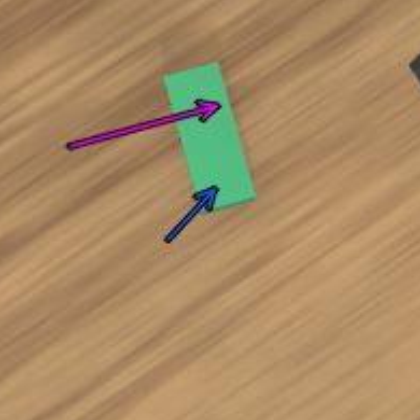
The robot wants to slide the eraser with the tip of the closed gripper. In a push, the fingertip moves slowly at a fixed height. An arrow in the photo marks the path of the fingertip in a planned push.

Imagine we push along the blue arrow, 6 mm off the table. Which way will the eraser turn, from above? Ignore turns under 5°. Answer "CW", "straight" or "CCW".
CCW
